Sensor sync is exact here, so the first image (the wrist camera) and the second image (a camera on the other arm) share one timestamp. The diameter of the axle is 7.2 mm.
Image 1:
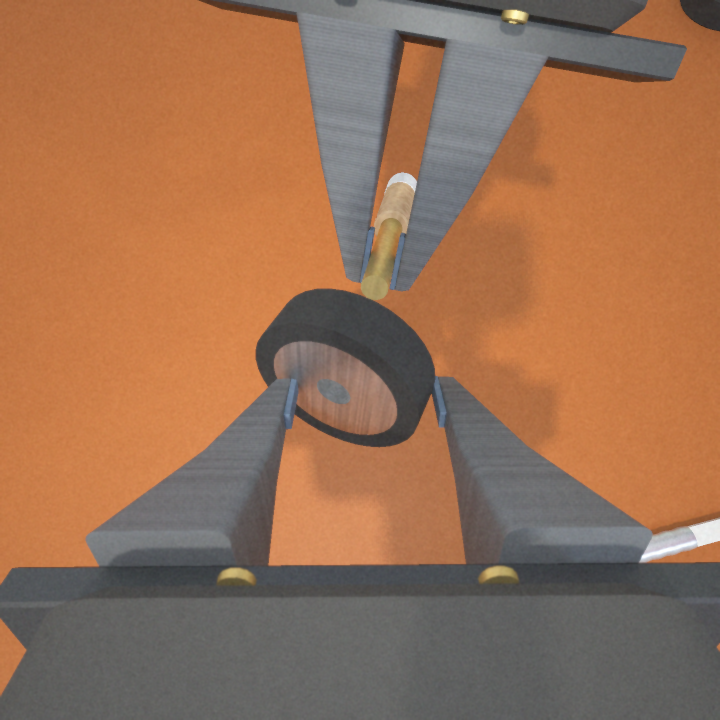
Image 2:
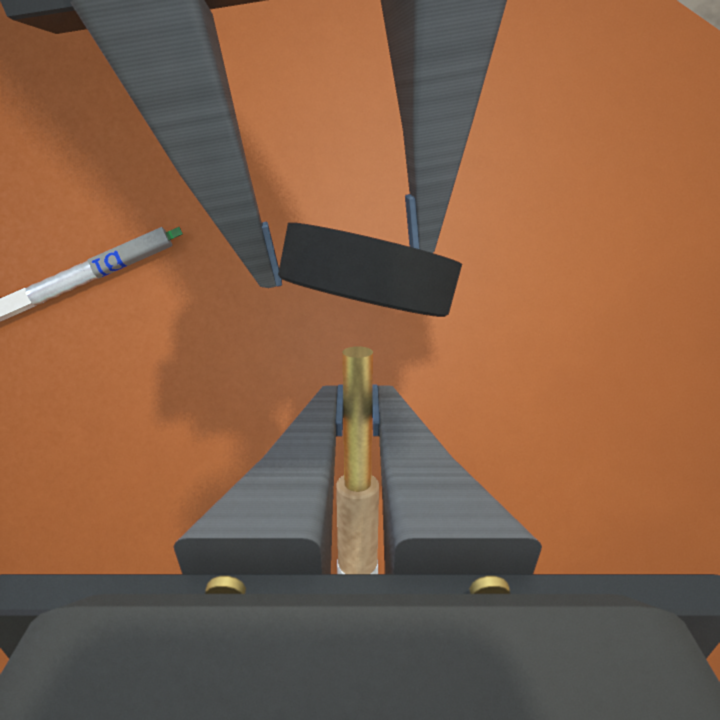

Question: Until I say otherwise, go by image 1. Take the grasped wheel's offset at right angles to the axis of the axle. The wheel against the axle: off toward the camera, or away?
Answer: away

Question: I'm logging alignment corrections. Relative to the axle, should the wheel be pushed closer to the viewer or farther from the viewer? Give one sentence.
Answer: It should be pushed closer to the viewer.

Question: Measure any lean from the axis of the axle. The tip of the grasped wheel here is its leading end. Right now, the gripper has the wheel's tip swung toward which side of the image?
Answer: Right

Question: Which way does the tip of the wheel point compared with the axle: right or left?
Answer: Right

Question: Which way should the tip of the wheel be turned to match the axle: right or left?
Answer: Left

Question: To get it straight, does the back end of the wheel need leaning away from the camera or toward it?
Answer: Toward the camera

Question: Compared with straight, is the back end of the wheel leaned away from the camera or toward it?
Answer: Away from the camera
